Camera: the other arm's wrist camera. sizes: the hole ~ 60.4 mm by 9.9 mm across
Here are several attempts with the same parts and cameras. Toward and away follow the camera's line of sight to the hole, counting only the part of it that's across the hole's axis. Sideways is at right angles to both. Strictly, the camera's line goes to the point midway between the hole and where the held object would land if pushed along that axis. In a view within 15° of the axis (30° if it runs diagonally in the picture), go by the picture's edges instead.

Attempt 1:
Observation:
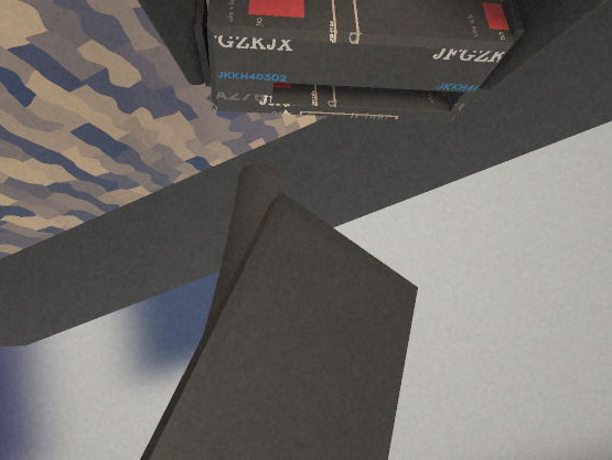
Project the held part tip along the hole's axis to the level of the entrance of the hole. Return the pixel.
[337, 145]
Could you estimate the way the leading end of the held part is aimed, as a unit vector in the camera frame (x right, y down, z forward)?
[0.37, -0.69, 0.62]

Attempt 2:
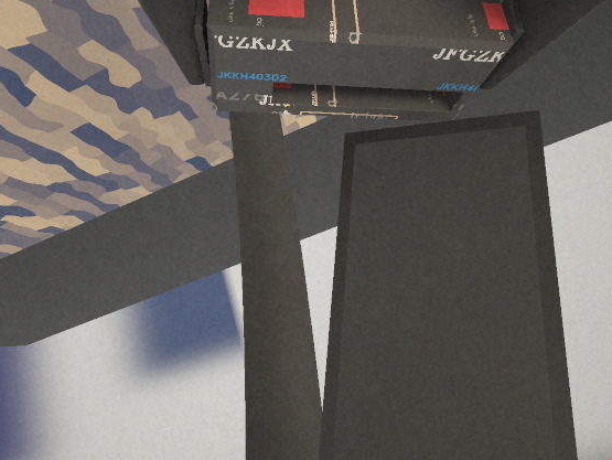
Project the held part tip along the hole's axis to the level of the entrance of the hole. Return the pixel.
[430, 112]
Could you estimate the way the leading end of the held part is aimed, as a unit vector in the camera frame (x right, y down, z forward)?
[0.14, -0.92, 0.36]

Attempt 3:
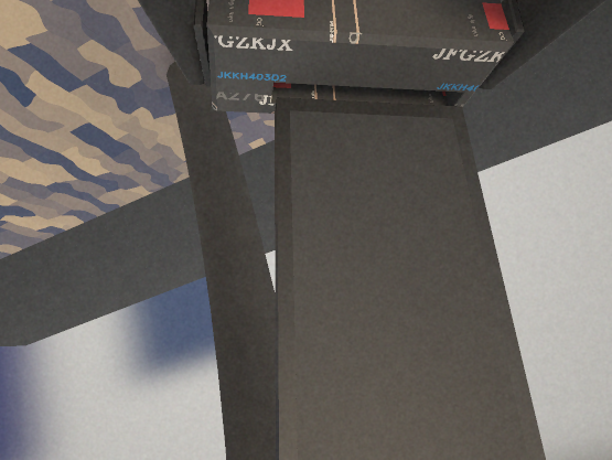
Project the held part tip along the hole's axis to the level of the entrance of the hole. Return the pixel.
[365, 98]
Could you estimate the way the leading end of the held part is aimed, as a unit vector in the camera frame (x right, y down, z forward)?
[0.01, -0.90, 0.43]

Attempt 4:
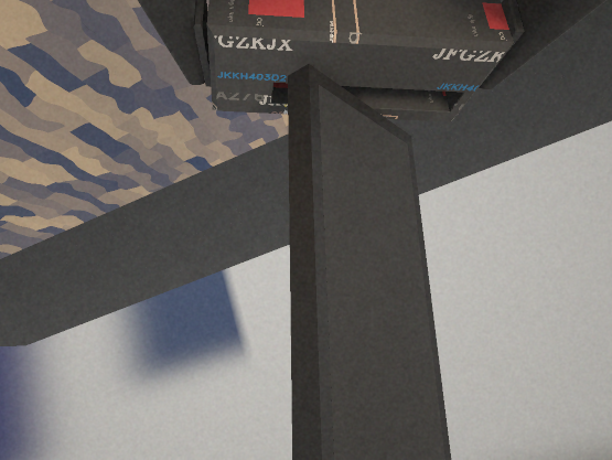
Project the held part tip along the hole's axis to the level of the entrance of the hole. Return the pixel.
[356, 103]
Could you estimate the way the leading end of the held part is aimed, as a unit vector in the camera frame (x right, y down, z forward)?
[0.01, -0.94, 0.35]

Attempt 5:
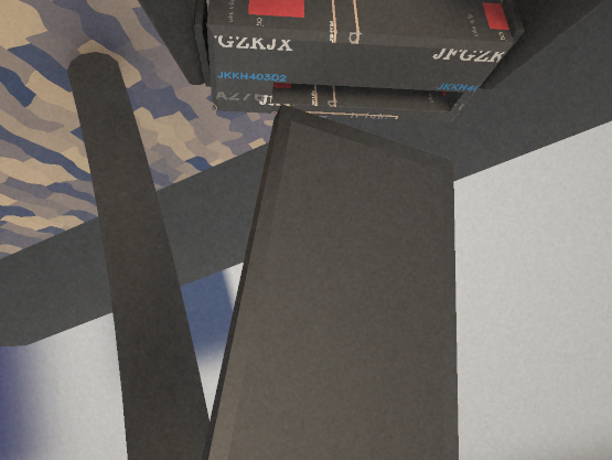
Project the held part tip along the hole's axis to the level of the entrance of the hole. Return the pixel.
[360, 104]
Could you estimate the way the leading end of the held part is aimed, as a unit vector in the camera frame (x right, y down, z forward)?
[0.18, -0.88, 0.44]

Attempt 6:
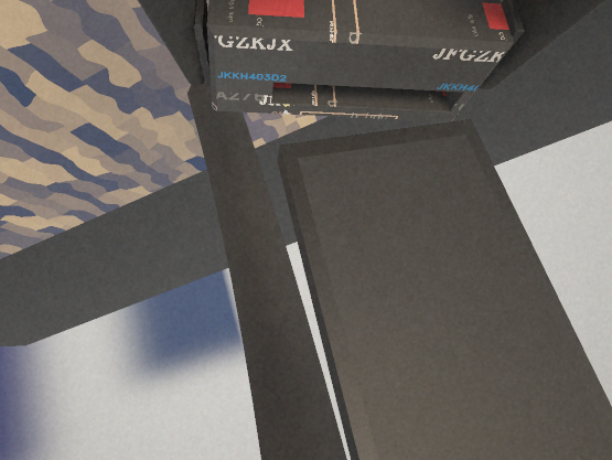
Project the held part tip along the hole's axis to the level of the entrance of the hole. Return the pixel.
[368, 89]
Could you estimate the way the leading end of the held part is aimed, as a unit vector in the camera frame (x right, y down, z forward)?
[-0.20, -0.89, 0.42]

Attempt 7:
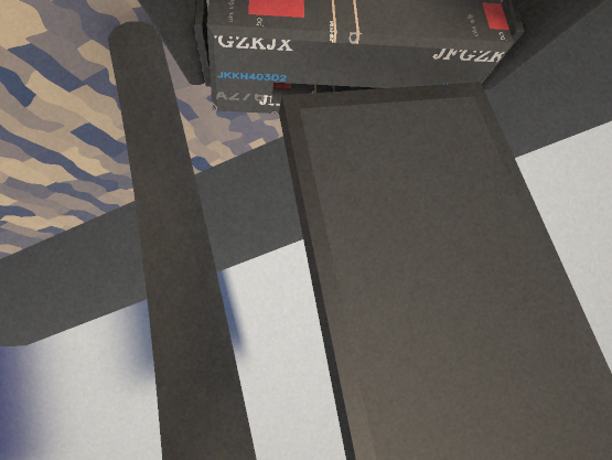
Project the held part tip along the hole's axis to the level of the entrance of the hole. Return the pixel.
[376, 71]
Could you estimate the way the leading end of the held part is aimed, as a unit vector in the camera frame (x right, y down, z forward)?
[-0.14, -0.90, 0.42]

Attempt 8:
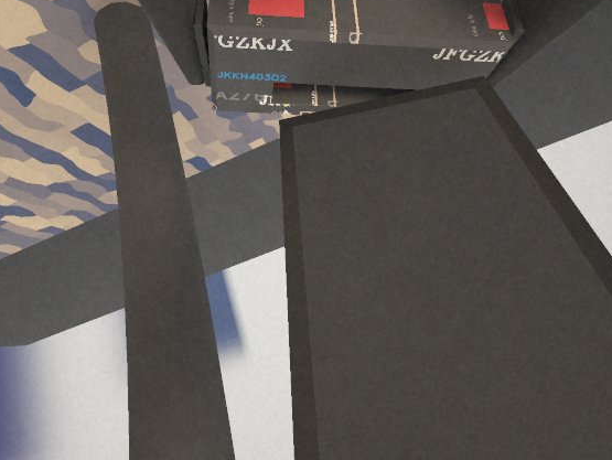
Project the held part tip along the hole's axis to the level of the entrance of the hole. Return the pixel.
[374, 81]
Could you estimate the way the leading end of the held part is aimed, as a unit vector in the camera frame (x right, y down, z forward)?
[0.00, -0.71, 0.71]
